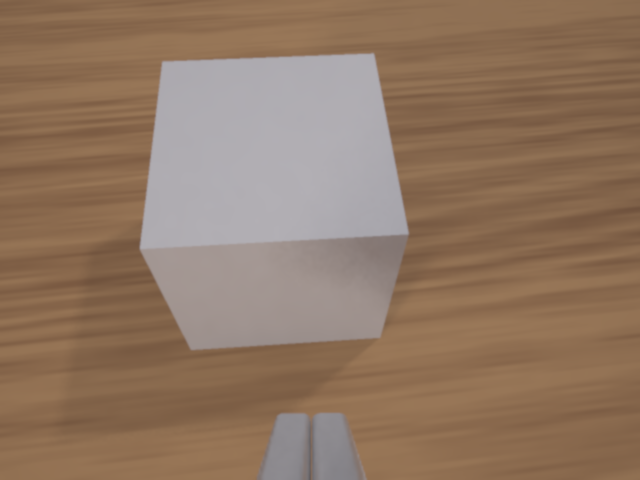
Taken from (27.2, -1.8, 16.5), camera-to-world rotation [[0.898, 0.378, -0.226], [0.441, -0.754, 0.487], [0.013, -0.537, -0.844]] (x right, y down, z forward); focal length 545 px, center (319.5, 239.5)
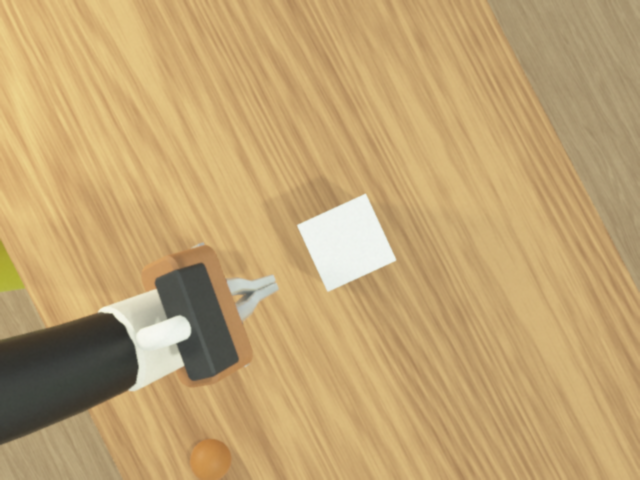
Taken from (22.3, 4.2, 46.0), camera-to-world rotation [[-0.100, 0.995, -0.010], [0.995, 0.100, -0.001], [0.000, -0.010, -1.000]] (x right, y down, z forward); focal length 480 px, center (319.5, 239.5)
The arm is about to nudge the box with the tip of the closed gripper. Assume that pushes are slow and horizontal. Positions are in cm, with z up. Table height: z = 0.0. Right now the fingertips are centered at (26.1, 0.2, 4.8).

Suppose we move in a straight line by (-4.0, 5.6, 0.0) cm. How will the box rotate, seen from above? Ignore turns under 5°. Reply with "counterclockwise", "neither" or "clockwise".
neither

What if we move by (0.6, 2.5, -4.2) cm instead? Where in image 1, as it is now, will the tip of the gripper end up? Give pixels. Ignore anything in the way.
(368, 411)

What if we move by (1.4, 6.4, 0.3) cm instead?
(478, 235)

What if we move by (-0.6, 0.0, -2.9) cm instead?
(290, 467)

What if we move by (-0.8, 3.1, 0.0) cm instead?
(338, 314)
